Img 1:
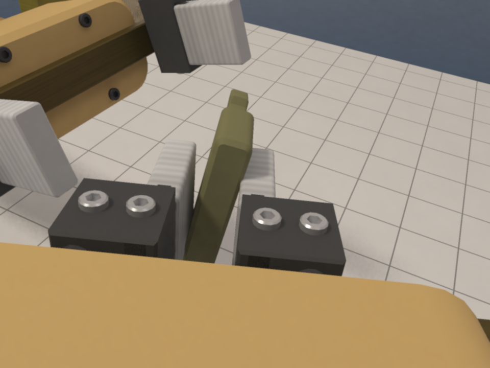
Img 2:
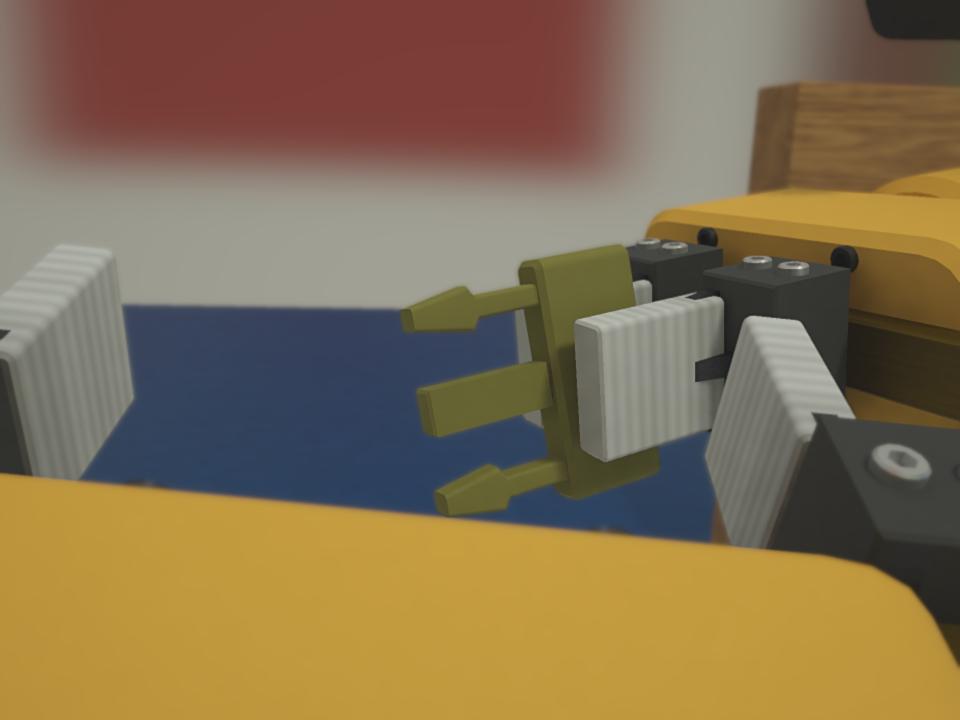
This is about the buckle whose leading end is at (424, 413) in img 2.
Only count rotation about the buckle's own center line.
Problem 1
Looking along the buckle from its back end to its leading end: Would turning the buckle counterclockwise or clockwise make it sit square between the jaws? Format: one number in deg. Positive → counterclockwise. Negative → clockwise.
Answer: 11
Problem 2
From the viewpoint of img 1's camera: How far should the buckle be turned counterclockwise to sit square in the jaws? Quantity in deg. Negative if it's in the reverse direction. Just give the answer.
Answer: 11
